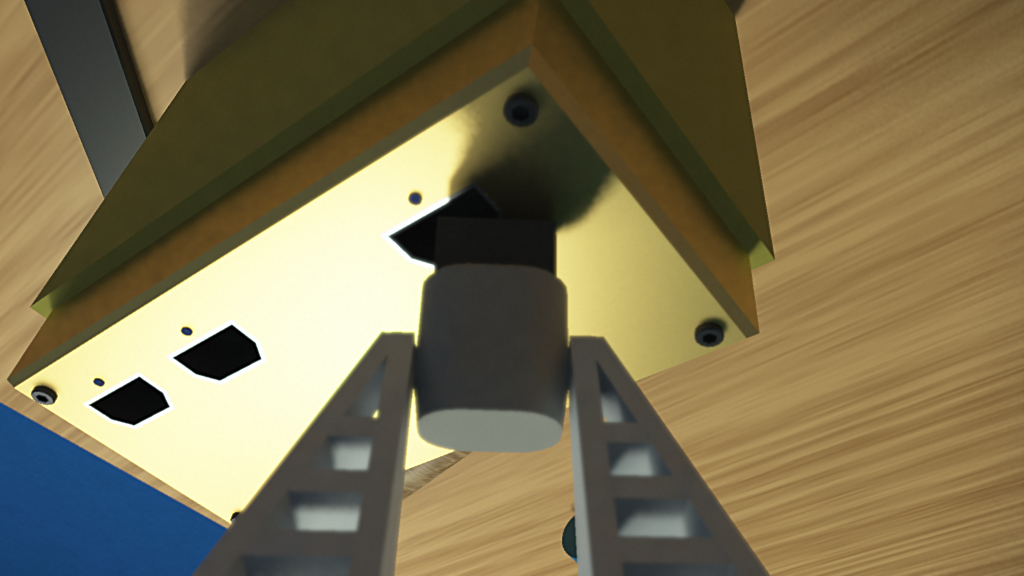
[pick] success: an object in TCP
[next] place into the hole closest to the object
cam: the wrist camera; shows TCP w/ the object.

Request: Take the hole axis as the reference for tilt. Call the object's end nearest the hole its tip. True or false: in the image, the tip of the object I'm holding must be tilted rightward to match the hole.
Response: True
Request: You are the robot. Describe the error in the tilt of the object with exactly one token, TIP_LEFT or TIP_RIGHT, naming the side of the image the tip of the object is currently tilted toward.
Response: TIP_LEFT
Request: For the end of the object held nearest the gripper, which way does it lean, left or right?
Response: right
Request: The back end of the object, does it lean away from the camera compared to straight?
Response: Yes
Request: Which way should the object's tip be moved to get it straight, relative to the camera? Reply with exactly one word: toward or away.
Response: away
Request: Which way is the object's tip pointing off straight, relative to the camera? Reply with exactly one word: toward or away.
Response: toward
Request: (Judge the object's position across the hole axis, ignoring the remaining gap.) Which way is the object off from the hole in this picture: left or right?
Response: right
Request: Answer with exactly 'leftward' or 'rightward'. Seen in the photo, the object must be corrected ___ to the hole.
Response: leftward
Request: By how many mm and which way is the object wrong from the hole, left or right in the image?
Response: 6.5 mm right
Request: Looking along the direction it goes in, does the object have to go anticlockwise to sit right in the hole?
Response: Yes
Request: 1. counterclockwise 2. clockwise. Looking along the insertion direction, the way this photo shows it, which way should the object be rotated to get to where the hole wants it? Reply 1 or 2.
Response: 1
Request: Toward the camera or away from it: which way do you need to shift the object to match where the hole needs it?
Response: Away
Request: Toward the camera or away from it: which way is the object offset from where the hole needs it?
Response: Toward
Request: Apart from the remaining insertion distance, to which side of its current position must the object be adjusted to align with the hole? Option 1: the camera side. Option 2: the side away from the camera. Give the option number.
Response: 2
